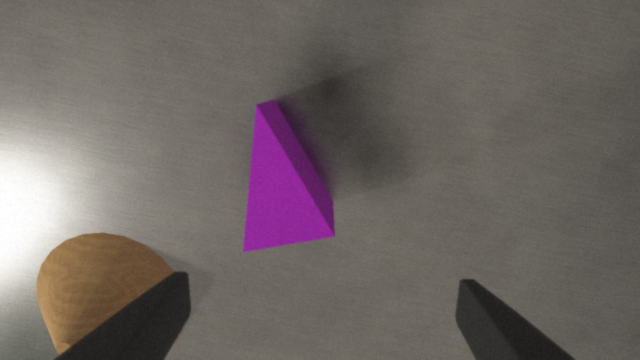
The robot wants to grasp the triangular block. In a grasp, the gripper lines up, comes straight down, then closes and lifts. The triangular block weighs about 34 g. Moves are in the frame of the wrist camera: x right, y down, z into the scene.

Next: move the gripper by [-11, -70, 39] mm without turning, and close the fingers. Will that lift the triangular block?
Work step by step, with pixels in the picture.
Open fingertips: [197, 89] and [392, 92]
Their height above the table: 14 mm
Way in: clear.
The fingers overlap it by 27 mm from their tips.
Width at the pads: 1 mm
Once gripped, the pads press on it about 20° from head-on.
Weight: about 34 g
Center of mass: [285, 185], 33 mm horizontally from the middle of where it's gripped
The pads can hold that.
Answer: Yes.
